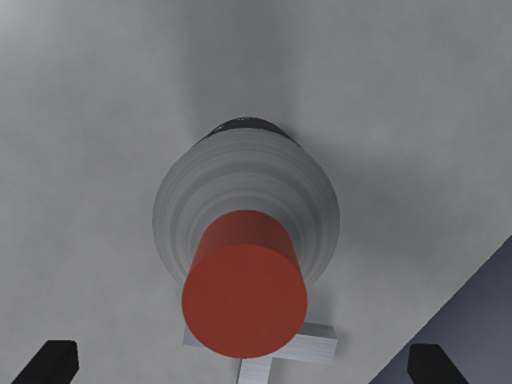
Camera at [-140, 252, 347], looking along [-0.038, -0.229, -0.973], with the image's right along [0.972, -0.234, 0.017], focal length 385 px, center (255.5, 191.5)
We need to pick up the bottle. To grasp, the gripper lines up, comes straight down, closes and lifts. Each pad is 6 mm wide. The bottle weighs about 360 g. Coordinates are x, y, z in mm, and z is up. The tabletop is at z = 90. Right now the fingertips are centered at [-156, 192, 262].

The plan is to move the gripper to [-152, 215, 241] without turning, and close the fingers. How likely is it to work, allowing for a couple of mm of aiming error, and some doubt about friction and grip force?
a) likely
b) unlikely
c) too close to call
a

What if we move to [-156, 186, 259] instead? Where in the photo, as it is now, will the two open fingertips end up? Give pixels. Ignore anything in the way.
[90, 367] and [407, 369]

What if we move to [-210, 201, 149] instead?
[67, 226] and [223, 229]

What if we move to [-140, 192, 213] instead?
[174, 261] and [395, 264]
